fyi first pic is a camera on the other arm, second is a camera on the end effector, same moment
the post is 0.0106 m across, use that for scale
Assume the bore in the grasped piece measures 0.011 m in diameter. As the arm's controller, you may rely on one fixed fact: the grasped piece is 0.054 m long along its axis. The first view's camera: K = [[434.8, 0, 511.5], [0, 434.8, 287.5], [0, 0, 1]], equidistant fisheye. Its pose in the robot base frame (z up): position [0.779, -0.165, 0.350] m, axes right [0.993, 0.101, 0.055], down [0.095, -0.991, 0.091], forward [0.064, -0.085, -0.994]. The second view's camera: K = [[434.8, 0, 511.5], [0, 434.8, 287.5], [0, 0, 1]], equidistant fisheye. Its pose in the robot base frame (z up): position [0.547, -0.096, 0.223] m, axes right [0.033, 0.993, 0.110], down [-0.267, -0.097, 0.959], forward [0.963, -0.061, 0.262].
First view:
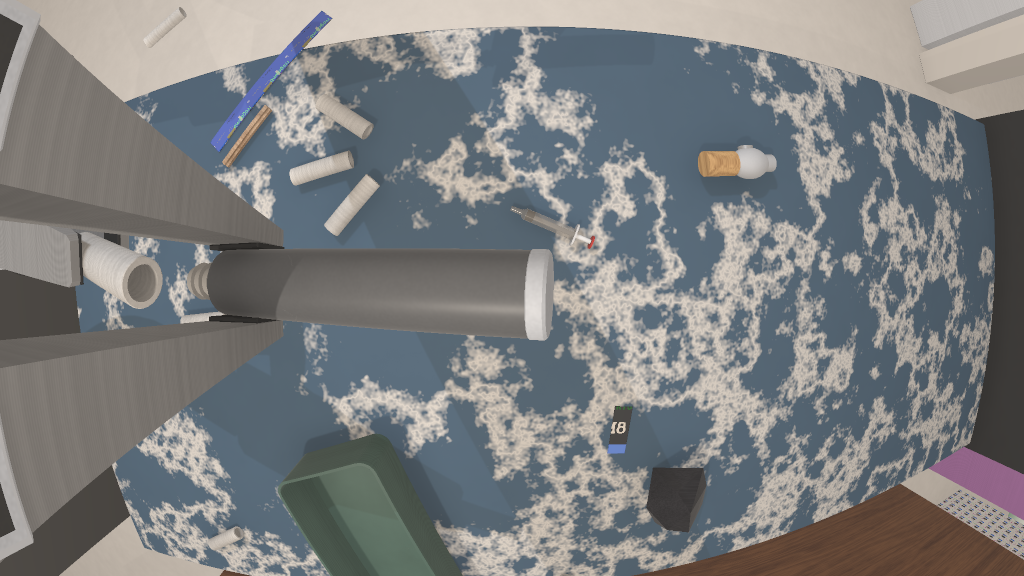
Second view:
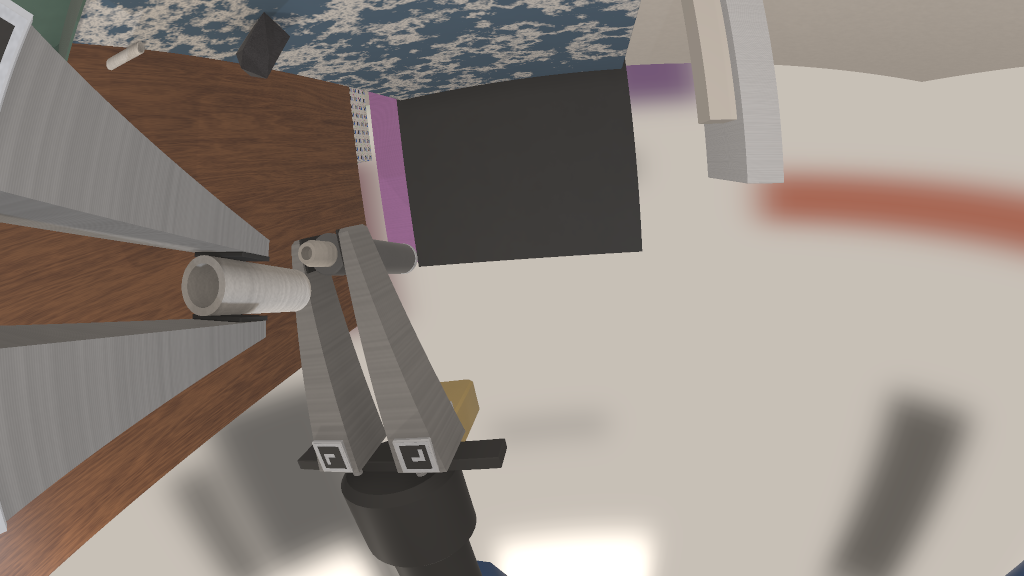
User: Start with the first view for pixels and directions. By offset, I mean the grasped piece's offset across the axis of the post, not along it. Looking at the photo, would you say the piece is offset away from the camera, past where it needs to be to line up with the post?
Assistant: No
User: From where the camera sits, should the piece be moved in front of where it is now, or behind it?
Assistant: behind
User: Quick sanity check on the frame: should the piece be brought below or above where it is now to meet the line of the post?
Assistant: Above
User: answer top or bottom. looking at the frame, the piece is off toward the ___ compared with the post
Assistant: bottom
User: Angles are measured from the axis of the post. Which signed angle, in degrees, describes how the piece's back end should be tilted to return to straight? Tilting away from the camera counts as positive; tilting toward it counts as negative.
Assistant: -2°
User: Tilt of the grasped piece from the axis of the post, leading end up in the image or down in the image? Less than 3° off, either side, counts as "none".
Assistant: Down
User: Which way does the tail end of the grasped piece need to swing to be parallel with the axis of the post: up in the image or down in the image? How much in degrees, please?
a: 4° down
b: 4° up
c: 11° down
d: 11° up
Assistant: c
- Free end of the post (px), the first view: (197, 280)
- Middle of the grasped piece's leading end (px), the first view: (142, 283)
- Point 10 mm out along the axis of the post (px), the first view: (178, 280)
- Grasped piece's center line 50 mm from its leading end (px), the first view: (87, 254)
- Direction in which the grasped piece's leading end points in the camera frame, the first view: [0.95, 0.22, -0.21]
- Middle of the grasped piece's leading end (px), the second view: (293, 290)
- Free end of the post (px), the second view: (306, 253)
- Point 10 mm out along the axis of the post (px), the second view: (291, 252)
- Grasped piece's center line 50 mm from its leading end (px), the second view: (211, 286)
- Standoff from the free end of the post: 10.5 mm
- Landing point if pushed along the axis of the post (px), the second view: (309, 289)
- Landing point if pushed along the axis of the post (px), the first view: (161, 284)
